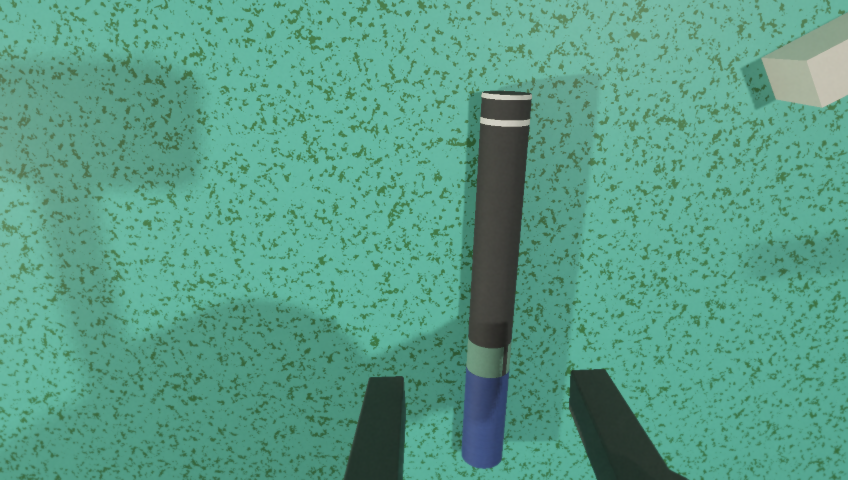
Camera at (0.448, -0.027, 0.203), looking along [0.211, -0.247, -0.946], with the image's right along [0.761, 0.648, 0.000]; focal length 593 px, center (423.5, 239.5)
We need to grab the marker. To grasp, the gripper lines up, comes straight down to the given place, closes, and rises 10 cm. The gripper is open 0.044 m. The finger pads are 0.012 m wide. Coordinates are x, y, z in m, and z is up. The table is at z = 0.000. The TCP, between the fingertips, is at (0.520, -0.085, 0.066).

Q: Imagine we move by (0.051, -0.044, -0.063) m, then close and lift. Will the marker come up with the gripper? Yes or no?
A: Yes

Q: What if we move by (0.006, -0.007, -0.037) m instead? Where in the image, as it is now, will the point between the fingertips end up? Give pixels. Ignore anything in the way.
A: (475, 355)

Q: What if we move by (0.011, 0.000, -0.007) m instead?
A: (514, 401)

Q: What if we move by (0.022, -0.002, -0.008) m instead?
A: (537, 423)

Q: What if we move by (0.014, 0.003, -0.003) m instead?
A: (529, 408)
